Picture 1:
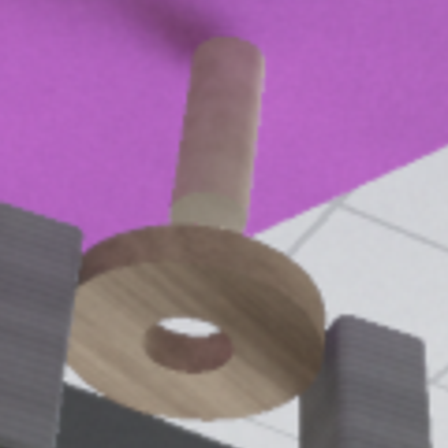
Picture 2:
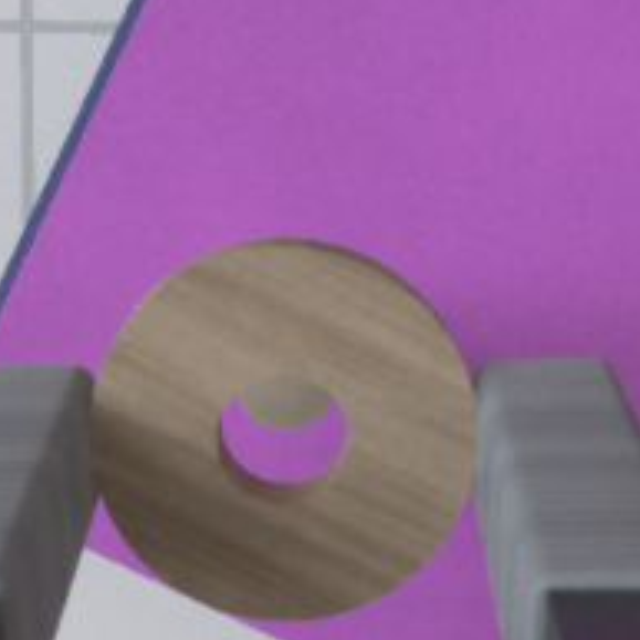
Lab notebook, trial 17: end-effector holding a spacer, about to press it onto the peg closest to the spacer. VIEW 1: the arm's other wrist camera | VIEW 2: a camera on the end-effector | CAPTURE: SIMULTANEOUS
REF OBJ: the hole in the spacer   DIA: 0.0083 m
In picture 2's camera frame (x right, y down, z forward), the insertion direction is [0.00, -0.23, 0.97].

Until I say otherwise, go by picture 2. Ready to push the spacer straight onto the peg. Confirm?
Yes. It's lined up and straight, so slide it straight on.
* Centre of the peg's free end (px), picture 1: (207, 218)
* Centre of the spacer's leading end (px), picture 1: (192, 307)
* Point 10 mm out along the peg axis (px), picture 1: (196, 301)
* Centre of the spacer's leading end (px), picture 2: (285, 421)
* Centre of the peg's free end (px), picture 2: (285, 380)
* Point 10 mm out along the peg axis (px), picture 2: (280, 416)
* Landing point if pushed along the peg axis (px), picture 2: (290, 382)
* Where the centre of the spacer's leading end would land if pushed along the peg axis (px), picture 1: (205, 216)
